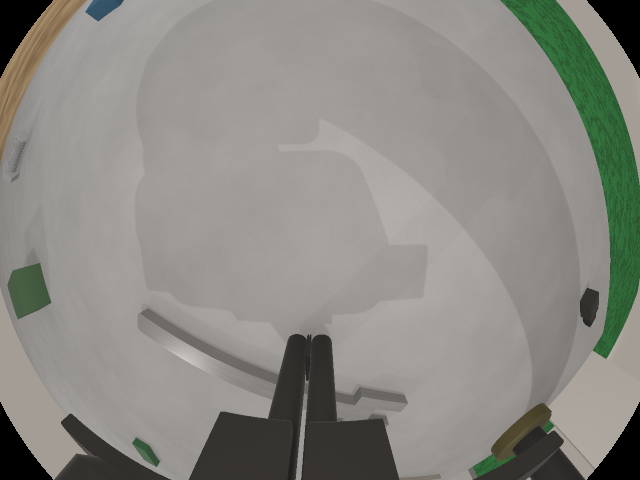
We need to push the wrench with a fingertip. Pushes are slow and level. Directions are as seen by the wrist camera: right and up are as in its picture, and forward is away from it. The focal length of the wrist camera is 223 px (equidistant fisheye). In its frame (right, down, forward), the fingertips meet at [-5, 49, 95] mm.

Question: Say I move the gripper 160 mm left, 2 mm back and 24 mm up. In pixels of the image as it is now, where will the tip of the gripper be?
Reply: [86, 276]

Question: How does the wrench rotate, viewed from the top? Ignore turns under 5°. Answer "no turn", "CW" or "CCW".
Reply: no turn
